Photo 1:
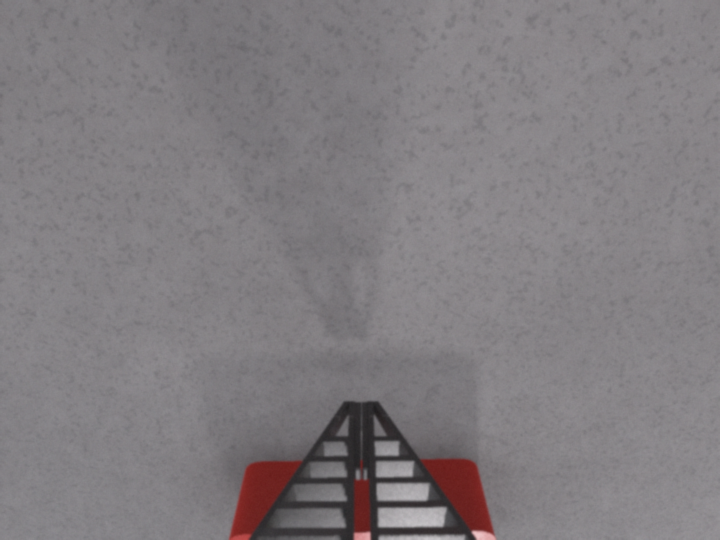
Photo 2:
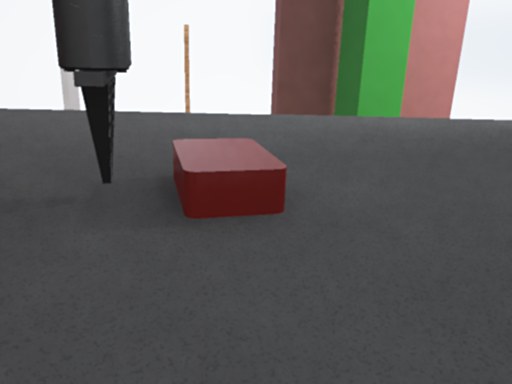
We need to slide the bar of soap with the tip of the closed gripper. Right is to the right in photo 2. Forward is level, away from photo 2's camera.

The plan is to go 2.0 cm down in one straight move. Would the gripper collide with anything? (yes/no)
yes
